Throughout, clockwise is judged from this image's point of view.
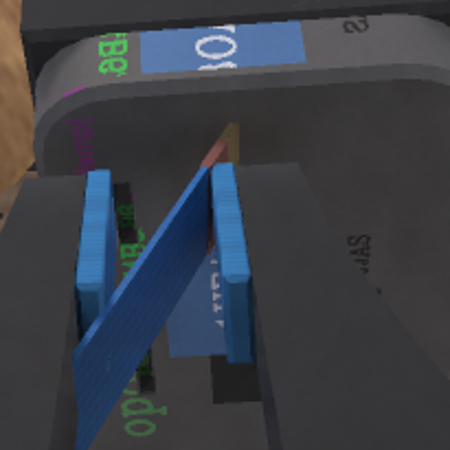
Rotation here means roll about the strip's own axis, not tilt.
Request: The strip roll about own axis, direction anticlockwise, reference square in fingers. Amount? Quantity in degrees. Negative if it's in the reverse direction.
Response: -4

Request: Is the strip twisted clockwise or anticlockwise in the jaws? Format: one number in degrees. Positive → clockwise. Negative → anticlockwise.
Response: 4

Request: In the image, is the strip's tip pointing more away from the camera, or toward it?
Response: away
